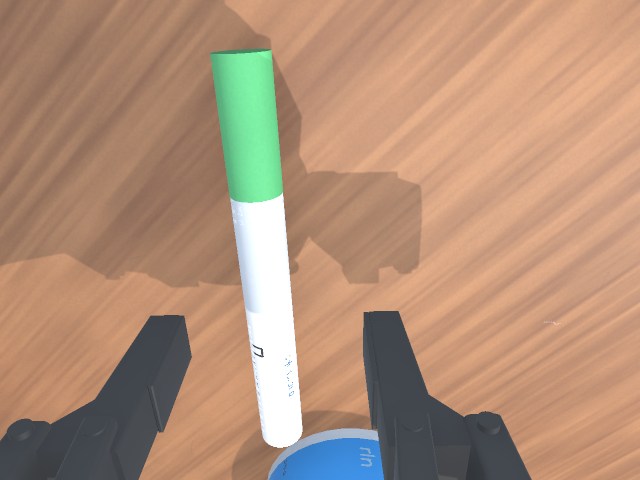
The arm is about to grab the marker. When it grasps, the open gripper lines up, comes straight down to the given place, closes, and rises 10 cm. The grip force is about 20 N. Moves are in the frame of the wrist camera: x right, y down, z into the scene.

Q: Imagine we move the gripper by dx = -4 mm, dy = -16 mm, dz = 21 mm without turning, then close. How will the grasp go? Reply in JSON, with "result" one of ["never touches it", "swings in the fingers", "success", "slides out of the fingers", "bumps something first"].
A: {"result": "success"}

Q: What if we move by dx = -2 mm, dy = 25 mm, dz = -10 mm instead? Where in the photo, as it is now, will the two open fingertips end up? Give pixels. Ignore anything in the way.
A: (172, 434) and (360, 431)

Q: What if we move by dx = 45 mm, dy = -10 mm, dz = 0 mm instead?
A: (342, 302) and (517, 299)

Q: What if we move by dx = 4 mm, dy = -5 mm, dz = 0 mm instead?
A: (201, 319) and (376, 316)

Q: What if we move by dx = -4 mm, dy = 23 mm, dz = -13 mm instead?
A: (158, 433) and (351, 430)

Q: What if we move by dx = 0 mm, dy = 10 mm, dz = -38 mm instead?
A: (138, 421) and (379, 417)

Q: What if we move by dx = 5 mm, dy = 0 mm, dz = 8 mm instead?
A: (211, 330) and (376, 327)
